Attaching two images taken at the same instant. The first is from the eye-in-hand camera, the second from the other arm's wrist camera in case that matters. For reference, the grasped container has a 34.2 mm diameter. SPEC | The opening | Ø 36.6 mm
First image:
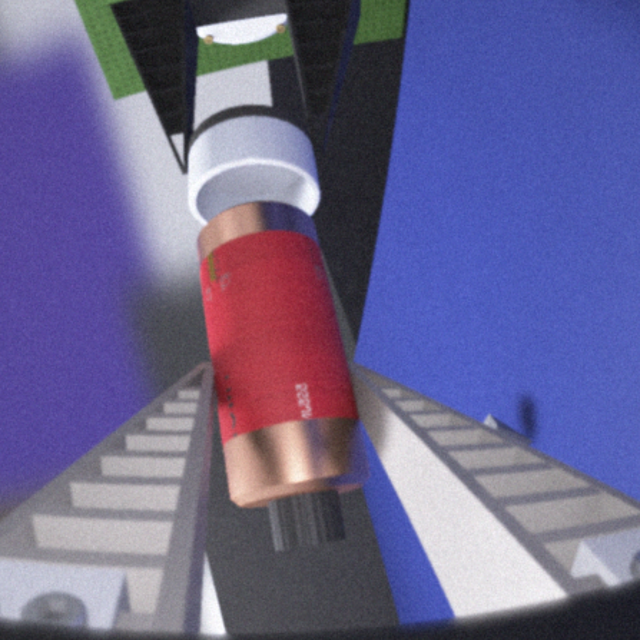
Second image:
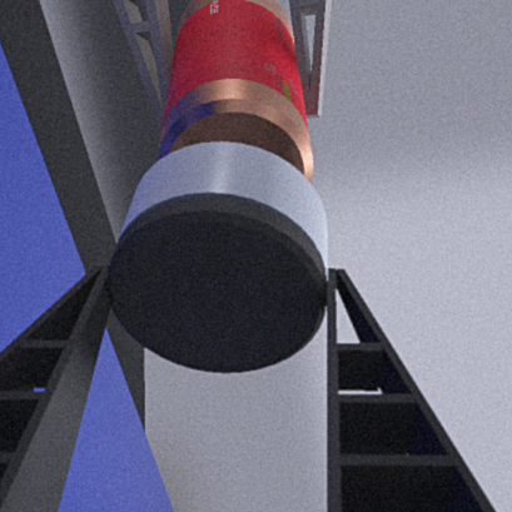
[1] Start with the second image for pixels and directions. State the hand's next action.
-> Swing the grasped container's rear end 5.3° to the right, pivoting on its leading end. Move the grasped container 4 mm further from the camera. Then slide it straight in.

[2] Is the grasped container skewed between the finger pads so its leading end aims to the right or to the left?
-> right
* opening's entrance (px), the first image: (254, 201)
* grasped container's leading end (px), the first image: (254, 232)
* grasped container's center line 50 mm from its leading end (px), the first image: (285, 398)
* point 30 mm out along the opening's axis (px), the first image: (261, 287)
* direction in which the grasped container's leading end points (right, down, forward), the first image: [-0.14, -0.92, 0.36]
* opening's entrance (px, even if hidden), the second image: (230, 226)
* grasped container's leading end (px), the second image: (236, 175)
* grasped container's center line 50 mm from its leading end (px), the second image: (236, 76)
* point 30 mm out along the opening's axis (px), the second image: (242, 151)
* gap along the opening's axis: 14 mm
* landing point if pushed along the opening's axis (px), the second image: (230, 211)
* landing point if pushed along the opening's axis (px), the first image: (252, 194)
